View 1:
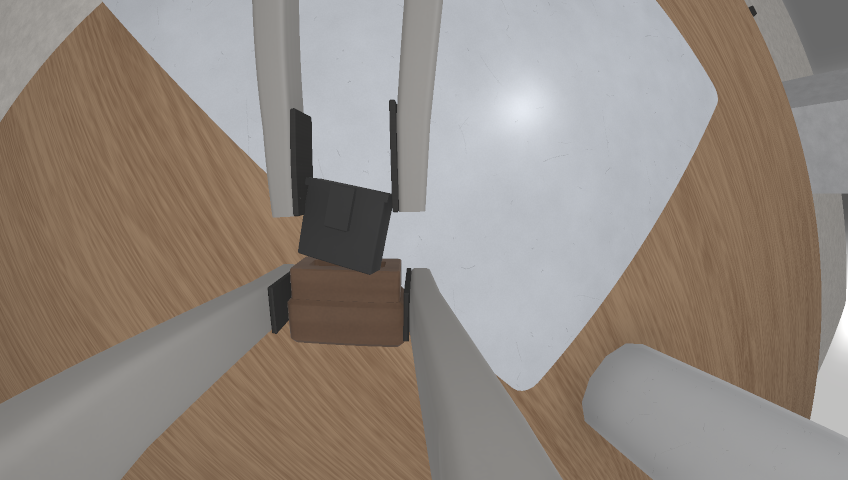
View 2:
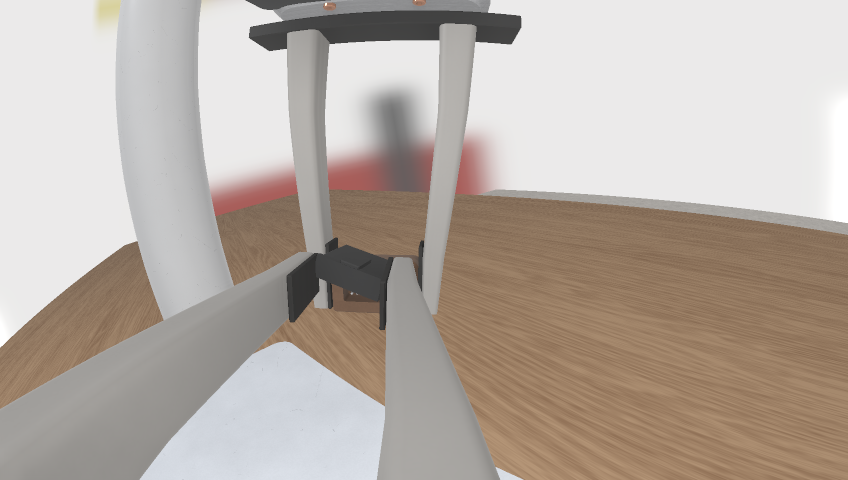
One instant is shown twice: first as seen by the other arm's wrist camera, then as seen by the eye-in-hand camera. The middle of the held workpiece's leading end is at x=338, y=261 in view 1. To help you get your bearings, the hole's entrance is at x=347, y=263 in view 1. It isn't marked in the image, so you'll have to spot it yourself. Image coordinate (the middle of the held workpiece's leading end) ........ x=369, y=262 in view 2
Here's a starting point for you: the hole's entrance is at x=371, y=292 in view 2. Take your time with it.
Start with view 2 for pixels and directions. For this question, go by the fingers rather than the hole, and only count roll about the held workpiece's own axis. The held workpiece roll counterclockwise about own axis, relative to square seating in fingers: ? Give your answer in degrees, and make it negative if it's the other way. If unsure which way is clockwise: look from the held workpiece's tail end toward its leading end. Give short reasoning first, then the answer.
Across its leading end, its midline runs from x=343, y=252 to x=397, y=272
Square in the fingers, that would run from x=342, y=259 to x=398, y=266
So it's rolled about 13° clockwise
=> -13

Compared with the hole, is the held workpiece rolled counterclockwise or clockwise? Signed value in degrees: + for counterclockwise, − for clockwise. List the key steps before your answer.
Across its leading end, its midline runs from x=343, y=252 to x=397, y=272
Matched to the hole, that would run from x=342, y=260 to x=398, y=264
So it's rolled about 16° clockwise
=> -16

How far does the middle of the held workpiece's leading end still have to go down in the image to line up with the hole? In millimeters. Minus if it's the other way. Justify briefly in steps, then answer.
Leading end at x=369, y=262, hole at x=371, y=292
Gap along the axis ≈ 3.6 mm
Pushed straight in, it lands at x=371, y=260
Its miss has a component of 32.4 px up in the image
Scale that way ≈ 2.42 px/mm
Offset = 32.4 / 2.42 = 13.4 mm
=> 13.4

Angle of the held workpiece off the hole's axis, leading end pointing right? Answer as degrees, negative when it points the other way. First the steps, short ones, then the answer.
Leading end at x=369, y=262
20 mm back along its center line: x=347, y=276
If it were straight, that would be at x=358, y=277
The difference has a component of 10.8 px left
At about 2.93 px/mm, that's 10.8 / 2.93 = 3.7 mm
Its tail end leans asin(3.7 / 20) = 11° that way, so its leading end points right
=> 11
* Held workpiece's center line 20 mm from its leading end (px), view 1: x=350, y=190
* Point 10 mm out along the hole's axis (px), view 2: x=366, y=301
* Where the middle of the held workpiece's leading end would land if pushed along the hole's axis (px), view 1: x=338, y=274

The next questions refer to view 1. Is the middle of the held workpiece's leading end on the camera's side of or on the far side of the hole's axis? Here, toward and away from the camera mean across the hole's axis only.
Camera's side

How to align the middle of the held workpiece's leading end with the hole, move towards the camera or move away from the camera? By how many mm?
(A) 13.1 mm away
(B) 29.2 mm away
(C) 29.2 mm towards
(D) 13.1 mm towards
A
